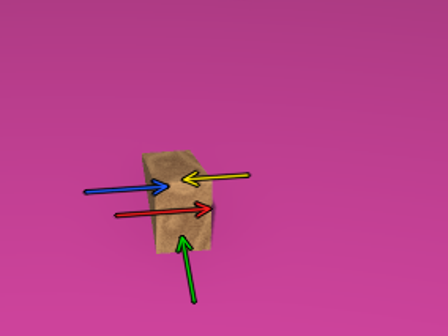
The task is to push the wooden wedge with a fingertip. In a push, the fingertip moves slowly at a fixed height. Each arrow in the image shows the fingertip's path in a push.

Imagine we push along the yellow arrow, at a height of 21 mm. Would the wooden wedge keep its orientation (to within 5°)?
Yes

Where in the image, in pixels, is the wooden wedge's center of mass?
(176, 192)
